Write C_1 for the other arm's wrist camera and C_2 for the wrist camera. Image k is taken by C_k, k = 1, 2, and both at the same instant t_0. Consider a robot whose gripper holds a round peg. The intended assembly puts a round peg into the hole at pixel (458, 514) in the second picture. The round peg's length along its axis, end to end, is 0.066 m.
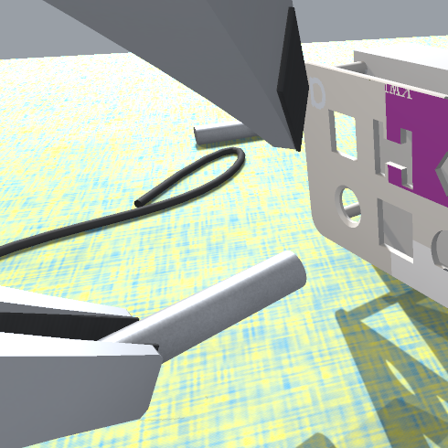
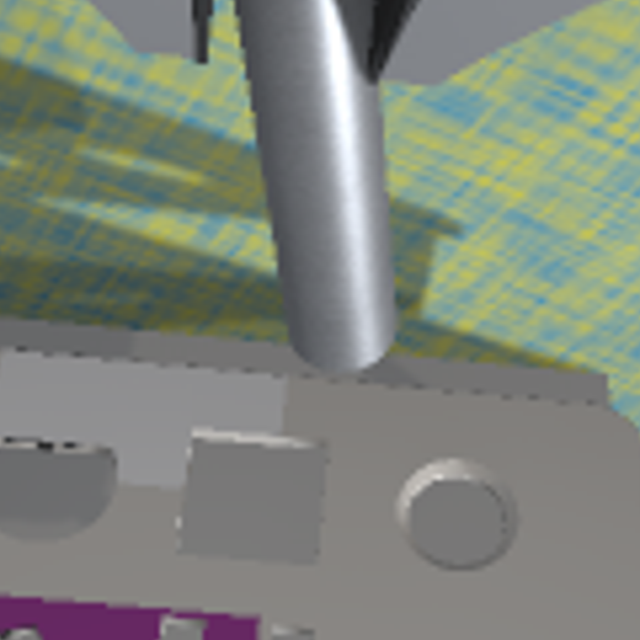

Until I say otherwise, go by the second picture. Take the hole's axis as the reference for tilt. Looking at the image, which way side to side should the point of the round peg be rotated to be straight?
Left
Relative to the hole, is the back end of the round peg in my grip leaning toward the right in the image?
No
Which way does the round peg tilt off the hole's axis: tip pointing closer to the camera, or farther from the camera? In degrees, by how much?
0°
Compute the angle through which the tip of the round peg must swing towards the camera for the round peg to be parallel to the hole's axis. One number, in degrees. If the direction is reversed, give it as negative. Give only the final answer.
0
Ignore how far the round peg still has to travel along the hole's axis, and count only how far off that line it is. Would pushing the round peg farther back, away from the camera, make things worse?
Yes
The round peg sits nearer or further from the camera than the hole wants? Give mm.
Further, 3 mm.
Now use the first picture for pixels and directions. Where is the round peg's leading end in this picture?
(293, 269)
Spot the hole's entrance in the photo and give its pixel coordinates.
(347, 206)
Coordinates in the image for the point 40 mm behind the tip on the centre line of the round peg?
(170, 332)
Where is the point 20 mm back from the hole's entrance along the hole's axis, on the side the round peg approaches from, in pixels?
(298, 223)
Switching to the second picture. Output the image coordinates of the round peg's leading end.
(342, 326)
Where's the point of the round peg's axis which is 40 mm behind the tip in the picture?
(314, 81)
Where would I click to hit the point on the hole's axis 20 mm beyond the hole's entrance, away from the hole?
(479, 437)
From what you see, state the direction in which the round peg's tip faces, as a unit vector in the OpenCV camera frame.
[0.03, 0.63, 0.78]
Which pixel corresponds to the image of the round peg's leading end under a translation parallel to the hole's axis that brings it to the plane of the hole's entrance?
(325, 466)
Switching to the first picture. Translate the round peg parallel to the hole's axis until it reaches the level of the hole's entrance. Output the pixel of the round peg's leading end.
(378, 235)
